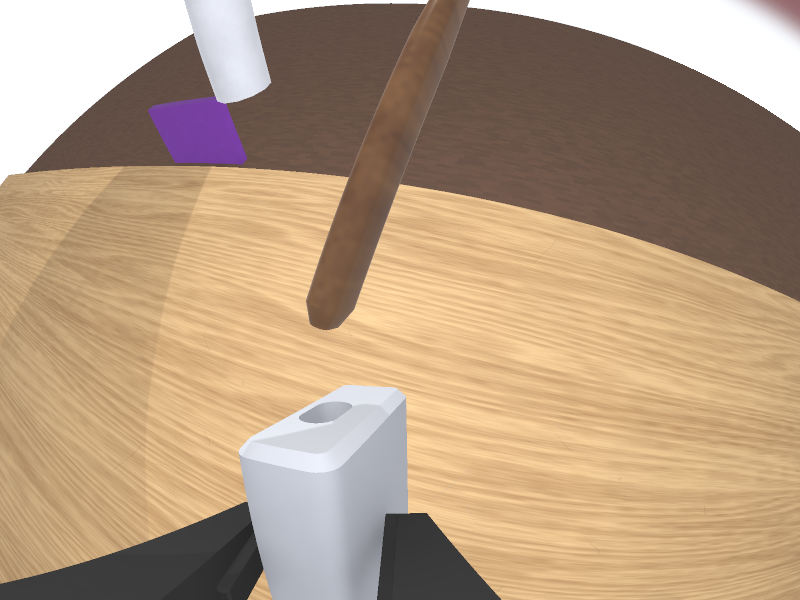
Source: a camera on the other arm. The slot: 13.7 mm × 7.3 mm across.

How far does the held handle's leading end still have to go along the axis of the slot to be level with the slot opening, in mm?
16.4 mm
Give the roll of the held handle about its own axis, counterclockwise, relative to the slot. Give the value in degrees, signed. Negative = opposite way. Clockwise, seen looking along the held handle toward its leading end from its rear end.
0
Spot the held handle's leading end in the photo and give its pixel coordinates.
[324, 324]
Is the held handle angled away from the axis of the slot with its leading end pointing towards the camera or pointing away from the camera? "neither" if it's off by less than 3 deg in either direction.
Away
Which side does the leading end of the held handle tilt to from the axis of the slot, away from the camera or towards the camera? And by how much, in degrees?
Away, 12 deg
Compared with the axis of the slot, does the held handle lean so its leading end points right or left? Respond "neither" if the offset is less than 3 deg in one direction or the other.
Left
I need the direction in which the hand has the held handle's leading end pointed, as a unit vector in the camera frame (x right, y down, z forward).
[-0.34, 0.93, 0.14]
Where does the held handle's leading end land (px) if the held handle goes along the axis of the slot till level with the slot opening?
[328, 410]
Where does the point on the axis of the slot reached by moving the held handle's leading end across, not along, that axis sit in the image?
[322, 325]
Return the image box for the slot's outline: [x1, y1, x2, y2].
[298, 401, 352, 423]
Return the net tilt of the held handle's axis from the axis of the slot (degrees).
23 deg
